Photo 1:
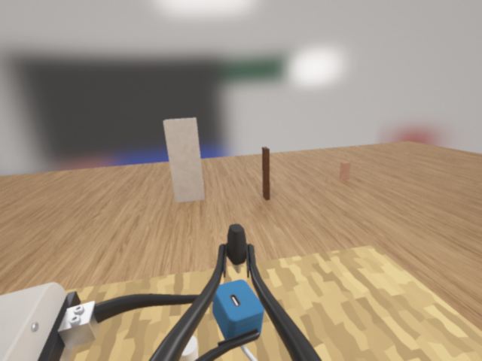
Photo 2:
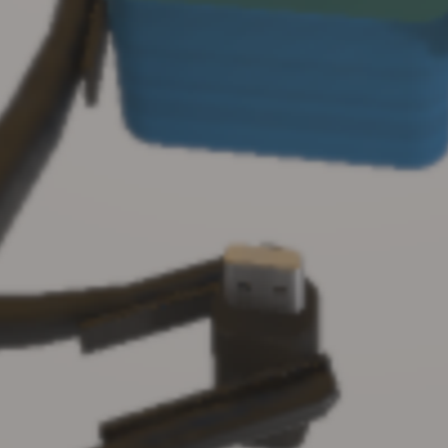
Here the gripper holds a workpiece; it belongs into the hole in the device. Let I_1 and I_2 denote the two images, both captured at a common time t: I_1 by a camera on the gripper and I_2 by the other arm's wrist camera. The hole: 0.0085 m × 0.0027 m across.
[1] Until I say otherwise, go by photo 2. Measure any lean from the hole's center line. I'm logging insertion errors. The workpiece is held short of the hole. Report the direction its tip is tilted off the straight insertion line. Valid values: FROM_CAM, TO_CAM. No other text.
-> FROM_CAM
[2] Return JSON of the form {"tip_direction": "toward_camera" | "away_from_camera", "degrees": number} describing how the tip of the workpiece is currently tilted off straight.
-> {"tip_direction": "away_from_camera", "degrees": 4.2}
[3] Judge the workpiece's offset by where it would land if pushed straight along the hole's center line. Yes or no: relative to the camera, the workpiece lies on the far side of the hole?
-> No
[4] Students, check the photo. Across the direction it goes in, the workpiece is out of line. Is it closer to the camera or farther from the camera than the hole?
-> Closer
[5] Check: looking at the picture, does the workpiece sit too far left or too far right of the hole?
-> Too far left
